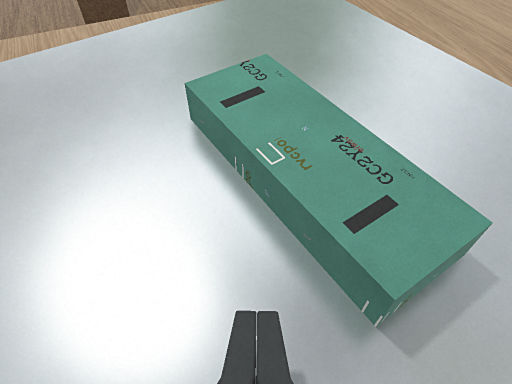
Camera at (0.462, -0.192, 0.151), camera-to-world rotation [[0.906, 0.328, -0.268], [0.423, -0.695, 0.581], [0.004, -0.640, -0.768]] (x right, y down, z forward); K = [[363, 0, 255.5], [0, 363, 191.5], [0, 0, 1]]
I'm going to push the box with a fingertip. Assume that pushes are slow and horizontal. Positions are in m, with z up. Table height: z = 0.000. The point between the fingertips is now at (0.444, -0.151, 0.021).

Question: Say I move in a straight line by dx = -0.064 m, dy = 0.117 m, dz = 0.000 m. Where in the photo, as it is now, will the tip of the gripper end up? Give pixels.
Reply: (241, 101)

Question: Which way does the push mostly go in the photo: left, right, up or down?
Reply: up

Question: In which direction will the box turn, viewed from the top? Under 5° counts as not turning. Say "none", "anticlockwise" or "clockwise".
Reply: clockwise
